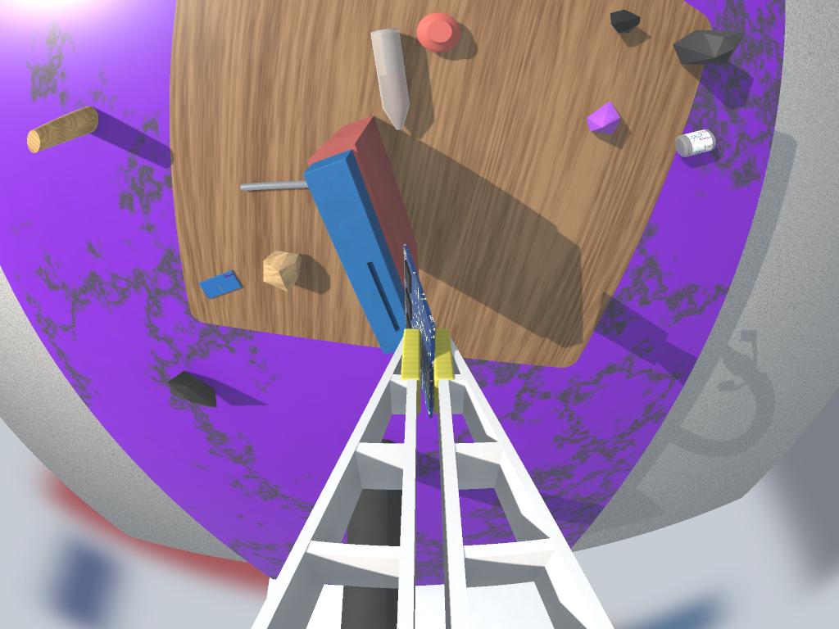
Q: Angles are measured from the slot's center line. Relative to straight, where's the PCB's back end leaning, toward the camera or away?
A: It's leaning toward the camera.
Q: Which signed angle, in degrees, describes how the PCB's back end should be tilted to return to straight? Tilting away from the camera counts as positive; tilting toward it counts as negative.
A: +3°
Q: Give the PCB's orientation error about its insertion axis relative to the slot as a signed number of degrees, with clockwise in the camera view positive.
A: 16°
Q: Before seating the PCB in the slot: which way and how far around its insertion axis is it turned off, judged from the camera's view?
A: clockwise 16°
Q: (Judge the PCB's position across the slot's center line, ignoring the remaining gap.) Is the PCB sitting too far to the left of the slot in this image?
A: No
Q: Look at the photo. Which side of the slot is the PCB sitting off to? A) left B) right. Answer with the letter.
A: B
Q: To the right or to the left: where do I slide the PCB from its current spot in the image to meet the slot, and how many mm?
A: To the left, 10.6 mm
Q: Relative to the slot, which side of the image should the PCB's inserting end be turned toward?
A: Right
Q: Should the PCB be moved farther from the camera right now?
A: Yes
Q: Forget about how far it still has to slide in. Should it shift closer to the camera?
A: No
